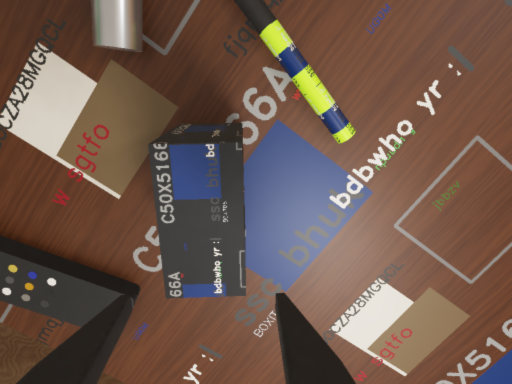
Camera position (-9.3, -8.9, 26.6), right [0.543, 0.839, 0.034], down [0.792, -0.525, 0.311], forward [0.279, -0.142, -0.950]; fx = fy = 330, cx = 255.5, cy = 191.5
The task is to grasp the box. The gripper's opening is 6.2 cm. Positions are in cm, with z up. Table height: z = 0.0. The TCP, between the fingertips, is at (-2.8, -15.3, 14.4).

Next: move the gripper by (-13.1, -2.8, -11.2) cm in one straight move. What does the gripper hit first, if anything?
The box
